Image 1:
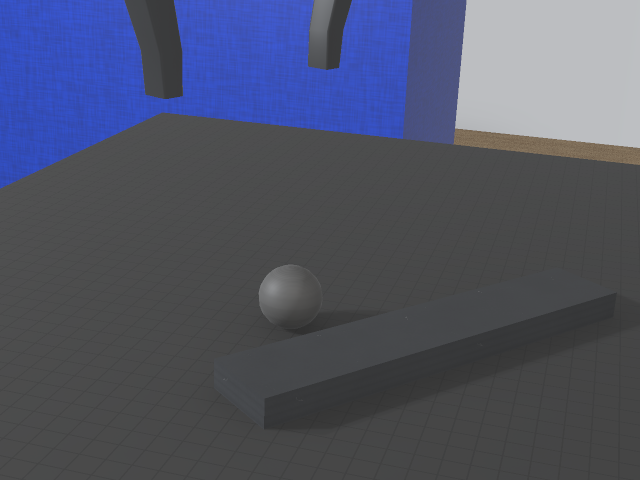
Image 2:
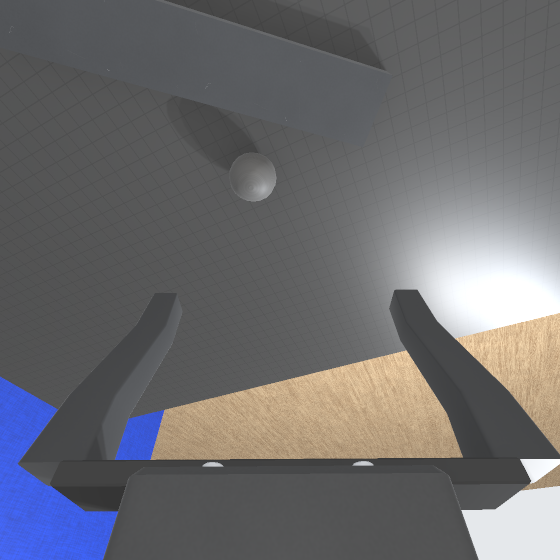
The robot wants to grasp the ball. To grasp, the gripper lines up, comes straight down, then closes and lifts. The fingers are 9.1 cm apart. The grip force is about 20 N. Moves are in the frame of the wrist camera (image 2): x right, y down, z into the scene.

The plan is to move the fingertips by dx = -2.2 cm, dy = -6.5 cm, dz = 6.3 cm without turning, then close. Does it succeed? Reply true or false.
false
